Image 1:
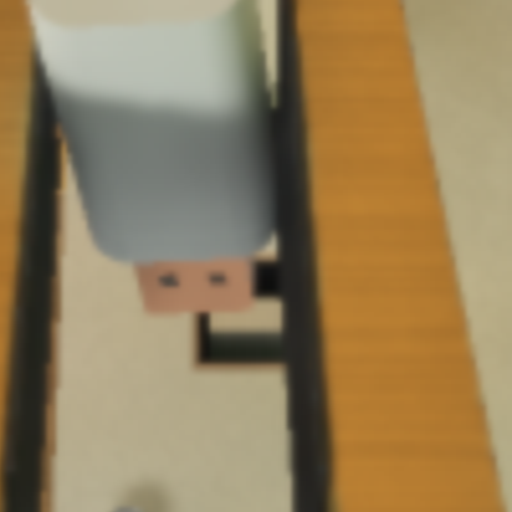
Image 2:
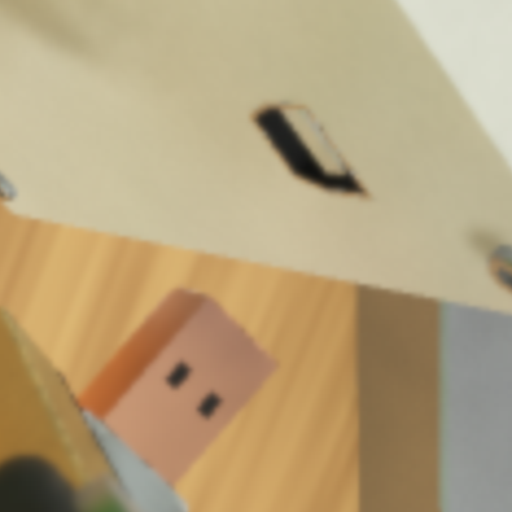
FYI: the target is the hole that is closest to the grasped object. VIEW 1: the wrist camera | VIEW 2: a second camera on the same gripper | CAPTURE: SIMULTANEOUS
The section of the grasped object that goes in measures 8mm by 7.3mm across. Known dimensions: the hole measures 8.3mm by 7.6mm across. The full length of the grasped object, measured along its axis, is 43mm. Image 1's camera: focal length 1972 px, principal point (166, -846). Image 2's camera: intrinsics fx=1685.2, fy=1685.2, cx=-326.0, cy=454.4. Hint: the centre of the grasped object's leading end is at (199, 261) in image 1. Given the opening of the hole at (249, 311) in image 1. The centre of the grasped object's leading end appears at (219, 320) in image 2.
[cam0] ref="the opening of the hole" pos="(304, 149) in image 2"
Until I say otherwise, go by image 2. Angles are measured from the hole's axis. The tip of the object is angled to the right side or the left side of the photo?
It is angled to the left side.

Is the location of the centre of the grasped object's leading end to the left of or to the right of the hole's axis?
right

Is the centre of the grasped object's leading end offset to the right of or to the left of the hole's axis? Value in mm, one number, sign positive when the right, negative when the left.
4.4
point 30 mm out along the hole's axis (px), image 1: (261, 140)
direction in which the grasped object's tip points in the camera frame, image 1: [0.10, 0.79, 0.60]
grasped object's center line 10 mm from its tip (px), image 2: (129, 424)
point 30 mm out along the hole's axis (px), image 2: (18, 436)
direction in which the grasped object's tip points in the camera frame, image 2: [0.65, -0.76, -0.05]
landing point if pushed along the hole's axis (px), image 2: (347, 191)
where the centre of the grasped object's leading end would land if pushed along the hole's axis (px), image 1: (197, 332)
